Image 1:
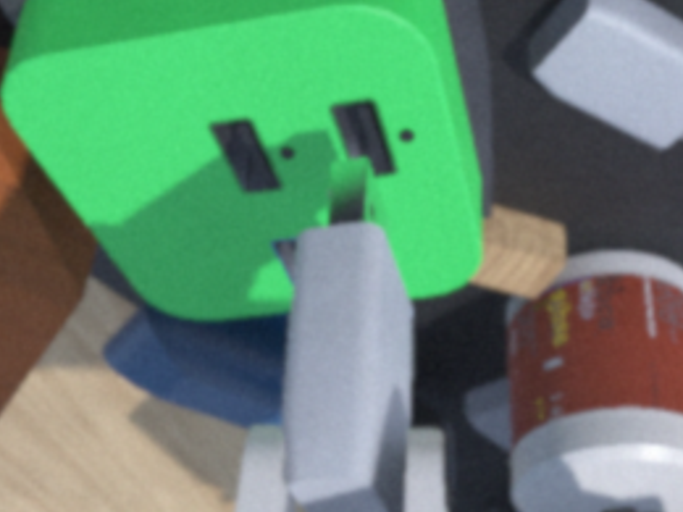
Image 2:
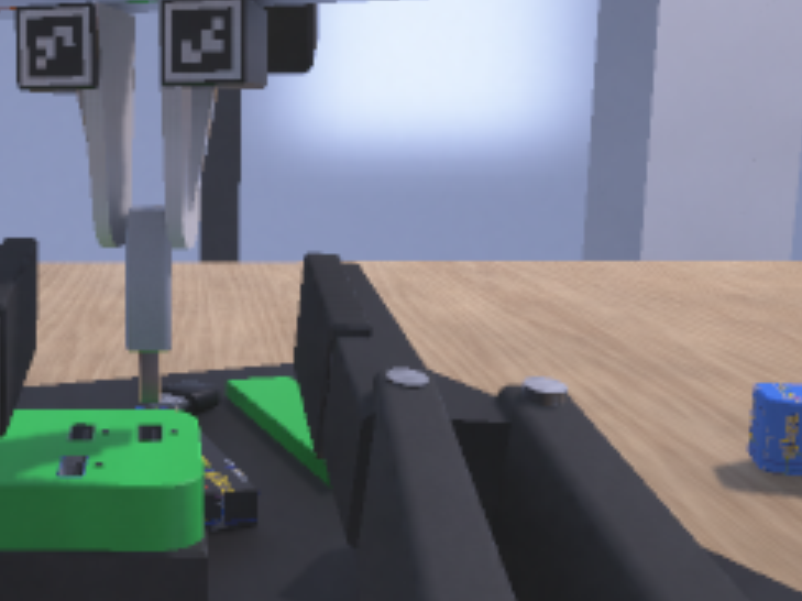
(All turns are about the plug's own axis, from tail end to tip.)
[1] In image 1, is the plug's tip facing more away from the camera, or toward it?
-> Away

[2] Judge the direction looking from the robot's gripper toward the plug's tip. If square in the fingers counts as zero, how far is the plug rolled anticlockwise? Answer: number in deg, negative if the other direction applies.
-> 13
